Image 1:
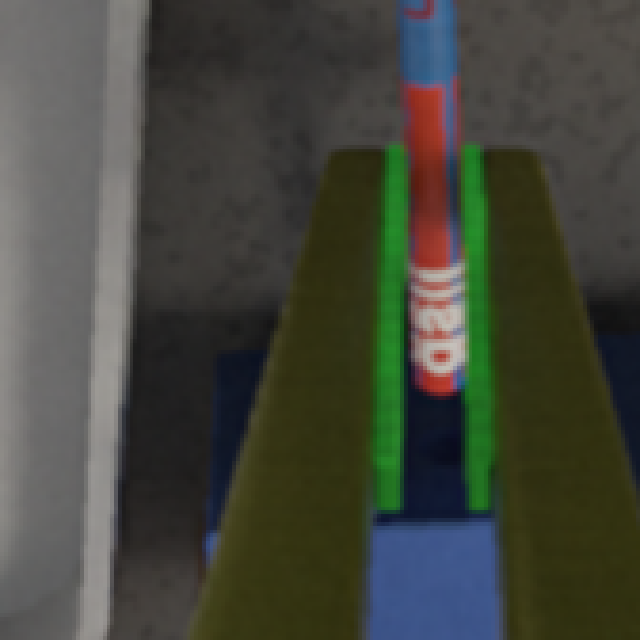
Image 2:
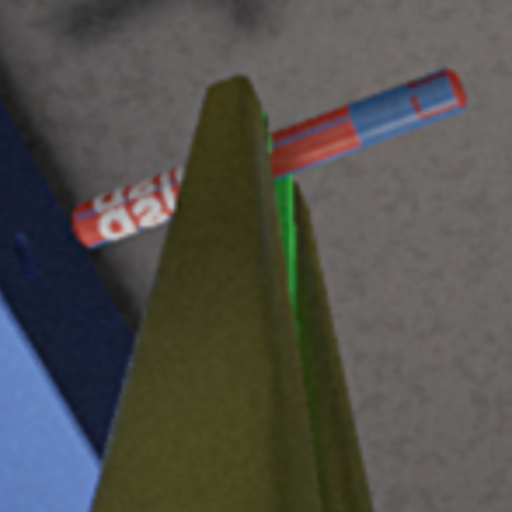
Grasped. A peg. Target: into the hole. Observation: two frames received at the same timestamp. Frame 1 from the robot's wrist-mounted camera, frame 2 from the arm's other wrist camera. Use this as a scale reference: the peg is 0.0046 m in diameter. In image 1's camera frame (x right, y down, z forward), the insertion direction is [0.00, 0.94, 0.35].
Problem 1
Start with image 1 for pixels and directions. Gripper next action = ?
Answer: Move the peg 0.7 mm towards the camera. Then slide it straight in.
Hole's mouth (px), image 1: [446, 446]
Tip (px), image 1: [441, 381]
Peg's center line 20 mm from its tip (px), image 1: [433, 190]
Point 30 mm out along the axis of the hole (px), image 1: [447, 154]
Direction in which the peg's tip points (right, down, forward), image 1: [0.03, 0.92, 0.38]
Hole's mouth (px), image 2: [24, 254]
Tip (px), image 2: [79, 227]
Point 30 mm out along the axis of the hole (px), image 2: [290, 161]
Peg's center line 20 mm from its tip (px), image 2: [254, 163]
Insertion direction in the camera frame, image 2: [-0.93, 0.35, 0.13]
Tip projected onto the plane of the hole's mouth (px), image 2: [23, 247]
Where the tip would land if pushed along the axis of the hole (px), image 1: [441, 441]
